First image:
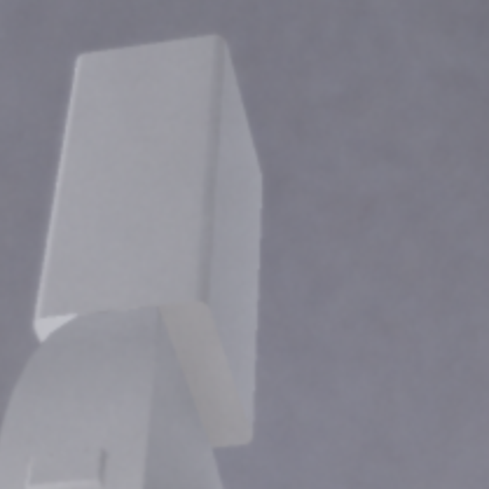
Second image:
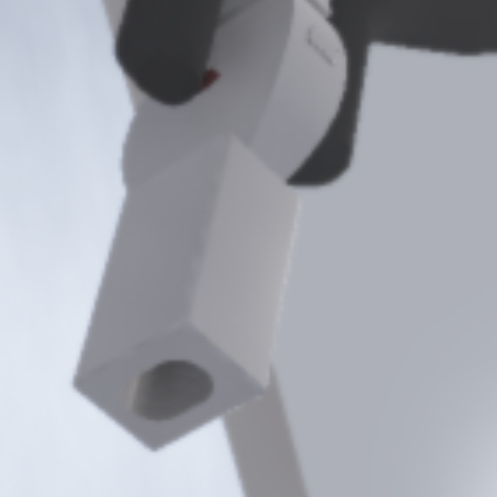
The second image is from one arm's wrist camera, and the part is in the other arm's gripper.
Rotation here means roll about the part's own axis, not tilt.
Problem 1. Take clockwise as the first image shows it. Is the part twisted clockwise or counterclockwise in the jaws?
Counterclockwise

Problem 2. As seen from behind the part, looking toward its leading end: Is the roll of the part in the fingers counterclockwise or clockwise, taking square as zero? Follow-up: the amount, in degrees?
Counterclockwise, 10°

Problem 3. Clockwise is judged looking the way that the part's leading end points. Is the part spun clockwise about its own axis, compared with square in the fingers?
No

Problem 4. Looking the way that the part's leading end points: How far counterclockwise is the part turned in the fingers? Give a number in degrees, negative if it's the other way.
10
